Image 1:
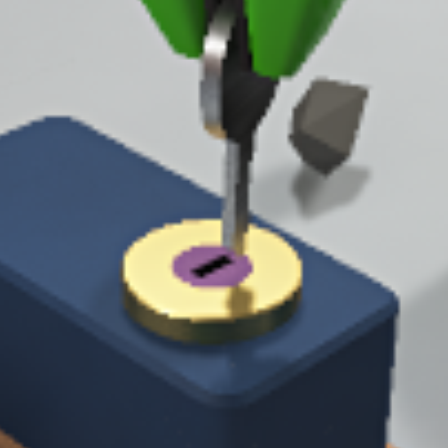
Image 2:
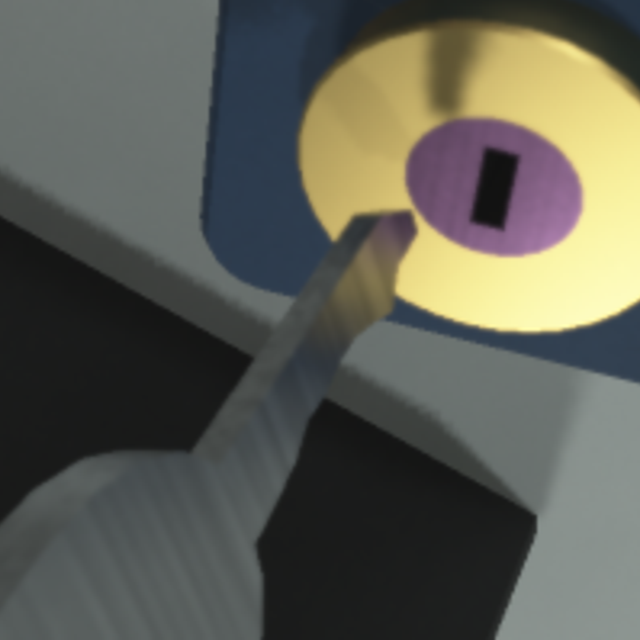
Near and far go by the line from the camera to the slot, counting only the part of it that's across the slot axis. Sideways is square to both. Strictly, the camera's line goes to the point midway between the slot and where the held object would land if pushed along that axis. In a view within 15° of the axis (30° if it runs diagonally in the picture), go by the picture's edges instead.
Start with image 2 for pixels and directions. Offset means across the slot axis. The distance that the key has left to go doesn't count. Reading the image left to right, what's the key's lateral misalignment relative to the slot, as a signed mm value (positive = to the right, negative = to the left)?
-4 mm
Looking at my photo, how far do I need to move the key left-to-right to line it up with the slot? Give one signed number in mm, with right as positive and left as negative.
+4 mm
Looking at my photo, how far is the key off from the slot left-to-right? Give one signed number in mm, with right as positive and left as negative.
-4 mm
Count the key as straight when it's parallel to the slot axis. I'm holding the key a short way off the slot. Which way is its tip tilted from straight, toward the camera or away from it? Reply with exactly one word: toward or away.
toward
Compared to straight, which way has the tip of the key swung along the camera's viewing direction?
Toward the camera
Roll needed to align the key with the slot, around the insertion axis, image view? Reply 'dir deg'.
cw 20
